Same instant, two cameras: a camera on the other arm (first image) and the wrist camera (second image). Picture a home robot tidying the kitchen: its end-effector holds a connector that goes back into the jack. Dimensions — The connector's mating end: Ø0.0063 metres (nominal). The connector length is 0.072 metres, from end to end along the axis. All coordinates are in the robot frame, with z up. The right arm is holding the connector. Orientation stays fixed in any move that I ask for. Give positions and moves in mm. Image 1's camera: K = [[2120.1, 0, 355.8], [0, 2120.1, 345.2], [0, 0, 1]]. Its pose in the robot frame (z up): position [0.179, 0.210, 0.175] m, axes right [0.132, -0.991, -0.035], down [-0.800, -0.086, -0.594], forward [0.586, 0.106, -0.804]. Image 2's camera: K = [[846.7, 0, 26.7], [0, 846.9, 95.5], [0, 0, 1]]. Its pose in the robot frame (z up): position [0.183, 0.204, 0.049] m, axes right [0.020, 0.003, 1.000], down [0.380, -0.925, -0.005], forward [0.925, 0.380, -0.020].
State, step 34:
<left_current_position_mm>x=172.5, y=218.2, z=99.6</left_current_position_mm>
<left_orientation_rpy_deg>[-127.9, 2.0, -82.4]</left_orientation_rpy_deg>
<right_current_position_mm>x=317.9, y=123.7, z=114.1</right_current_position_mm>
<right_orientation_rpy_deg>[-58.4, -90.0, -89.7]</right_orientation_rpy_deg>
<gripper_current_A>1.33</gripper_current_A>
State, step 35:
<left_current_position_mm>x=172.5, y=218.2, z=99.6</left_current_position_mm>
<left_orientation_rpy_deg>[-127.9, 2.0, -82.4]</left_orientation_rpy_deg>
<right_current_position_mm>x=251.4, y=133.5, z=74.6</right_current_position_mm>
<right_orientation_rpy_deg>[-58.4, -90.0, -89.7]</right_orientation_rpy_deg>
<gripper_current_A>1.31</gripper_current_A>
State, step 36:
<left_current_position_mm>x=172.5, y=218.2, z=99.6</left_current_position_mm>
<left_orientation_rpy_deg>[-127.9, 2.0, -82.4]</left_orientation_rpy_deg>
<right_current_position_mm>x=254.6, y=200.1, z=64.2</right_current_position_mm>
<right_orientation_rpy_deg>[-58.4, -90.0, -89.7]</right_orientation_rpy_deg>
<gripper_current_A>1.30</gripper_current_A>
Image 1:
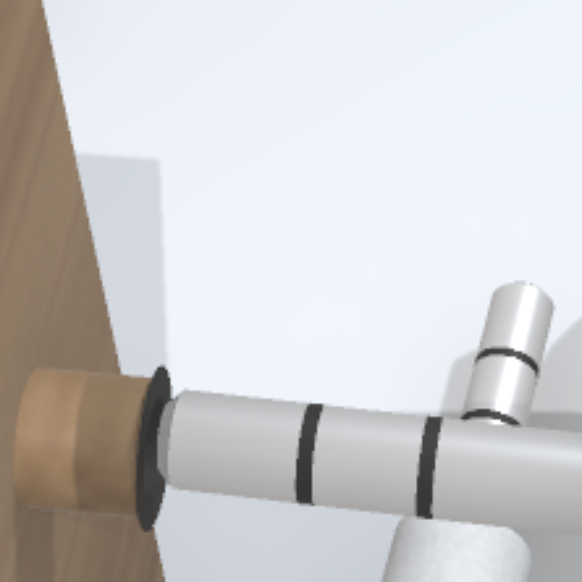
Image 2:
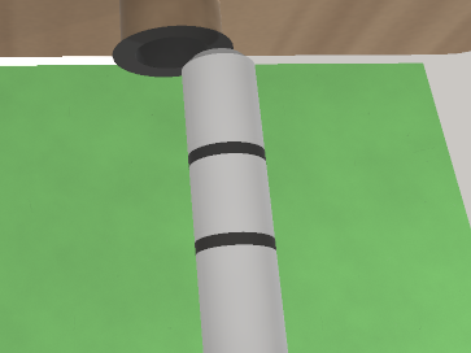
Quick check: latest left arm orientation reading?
[-127.9, 2.0, -82.4]
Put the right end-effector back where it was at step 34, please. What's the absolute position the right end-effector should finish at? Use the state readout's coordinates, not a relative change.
x=317.9, y=123.7, z=114.1
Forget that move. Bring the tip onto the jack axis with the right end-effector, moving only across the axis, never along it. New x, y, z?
x=256.1, y=200.1, z=60.5
